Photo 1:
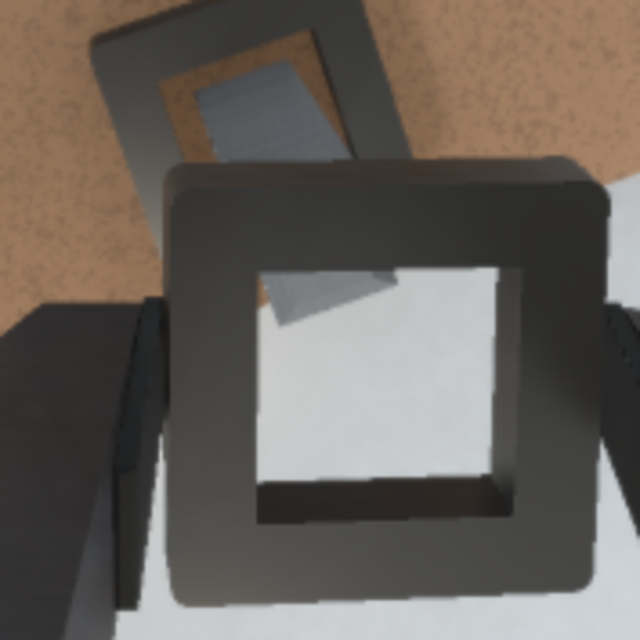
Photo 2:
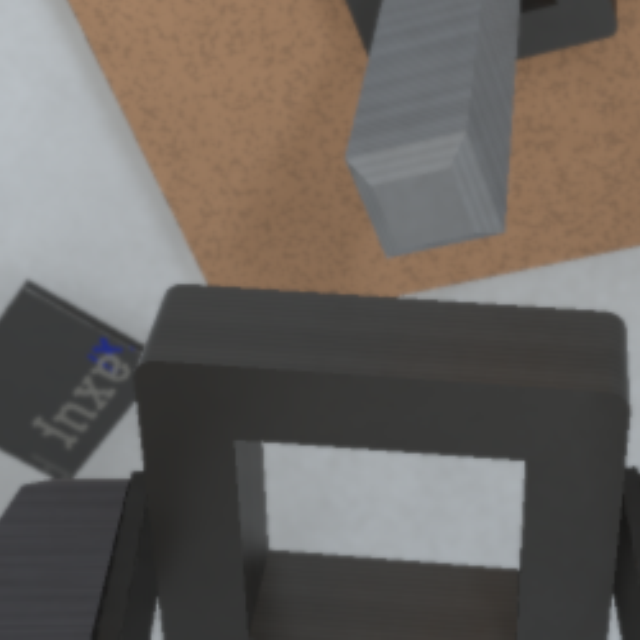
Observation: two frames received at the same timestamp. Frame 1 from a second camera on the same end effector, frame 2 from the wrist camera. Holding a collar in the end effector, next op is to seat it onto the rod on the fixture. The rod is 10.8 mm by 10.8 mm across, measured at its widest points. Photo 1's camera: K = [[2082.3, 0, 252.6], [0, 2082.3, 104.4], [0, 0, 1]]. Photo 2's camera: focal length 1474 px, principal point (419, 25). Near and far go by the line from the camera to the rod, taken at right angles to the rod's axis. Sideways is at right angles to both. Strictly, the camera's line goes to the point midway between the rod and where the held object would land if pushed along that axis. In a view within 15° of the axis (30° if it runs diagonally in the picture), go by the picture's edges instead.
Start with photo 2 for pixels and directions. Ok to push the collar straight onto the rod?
No. Twist the collar 19.0° counterclockwise, as seen from its tail end. Then slide it straight on.
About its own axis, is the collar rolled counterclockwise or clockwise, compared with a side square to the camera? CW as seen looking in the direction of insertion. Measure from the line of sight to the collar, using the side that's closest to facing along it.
Counterclockwise
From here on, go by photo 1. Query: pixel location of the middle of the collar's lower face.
(370, 360)
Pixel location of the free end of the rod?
(322, 255)
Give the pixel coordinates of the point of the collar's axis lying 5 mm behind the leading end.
(382, 384)
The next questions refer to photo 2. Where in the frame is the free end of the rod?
(423, 210)
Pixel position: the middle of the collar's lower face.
(393, 466)
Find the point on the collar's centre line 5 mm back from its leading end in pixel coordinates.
(384, 524)
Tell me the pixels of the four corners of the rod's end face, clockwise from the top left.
(371, 186), (449, 168), (474, 233), (398, 249)
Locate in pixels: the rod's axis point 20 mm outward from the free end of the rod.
(399, 373)
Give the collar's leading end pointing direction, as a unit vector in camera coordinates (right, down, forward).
[0.09, -0.47, 0.88]
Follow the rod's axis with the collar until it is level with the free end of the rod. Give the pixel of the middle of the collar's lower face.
(429, 213)
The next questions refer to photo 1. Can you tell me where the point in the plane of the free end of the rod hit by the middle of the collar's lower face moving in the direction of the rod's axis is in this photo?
(317, 250)
